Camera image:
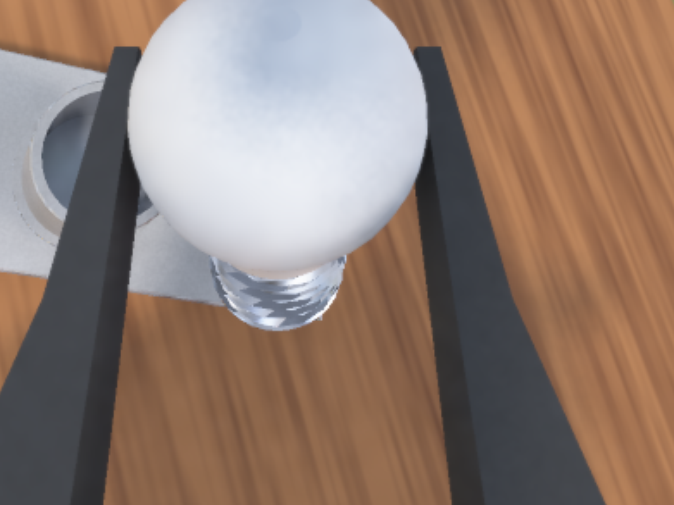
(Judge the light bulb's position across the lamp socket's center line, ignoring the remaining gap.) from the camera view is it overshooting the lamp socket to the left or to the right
to the right

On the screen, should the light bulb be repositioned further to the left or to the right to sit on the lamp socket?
It should be repositioned further to the left.

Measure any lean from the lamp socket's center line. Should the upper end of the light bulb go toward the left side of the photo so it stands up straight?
No

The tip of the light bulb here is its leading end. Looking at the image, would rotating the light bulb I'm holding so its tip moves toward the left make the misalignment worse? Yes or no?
No

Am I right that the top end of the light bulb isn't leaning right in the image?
Yes

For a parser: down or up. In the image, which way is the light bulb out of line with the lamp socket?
down

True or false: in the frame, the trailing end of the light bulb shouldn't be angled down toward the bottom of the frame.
False

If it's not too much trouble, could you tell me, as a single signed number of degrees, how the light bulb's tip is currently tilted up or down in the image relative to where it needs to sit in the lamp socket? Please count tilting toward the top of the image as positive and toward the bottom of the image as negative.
-21.0°

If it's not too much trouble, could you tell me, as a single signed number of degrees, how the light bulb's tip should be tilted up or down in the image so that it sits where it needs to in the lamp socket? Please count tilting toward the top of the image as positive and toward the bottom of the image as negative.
+21.0°
